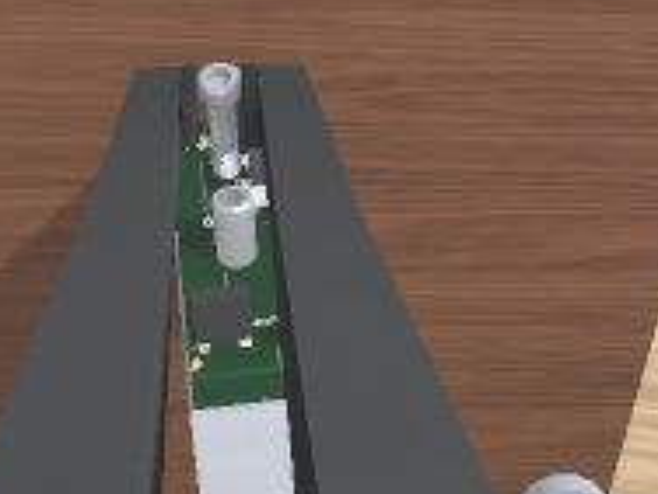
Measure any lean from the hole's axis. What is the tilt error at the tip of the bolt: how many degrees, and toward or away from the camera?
13° away from the camera
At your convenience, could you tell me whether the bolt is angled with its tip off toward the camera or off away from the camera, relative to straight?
Away
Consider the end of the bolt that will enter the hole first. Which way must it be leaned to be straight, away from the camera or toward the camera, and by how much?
Toward the camera, 13°
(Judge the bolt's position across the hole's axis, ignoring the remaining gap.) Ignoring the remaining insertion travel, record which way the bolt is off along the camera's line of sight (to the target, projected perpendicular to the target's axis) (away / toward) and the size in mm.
Toward, 25.3 mm
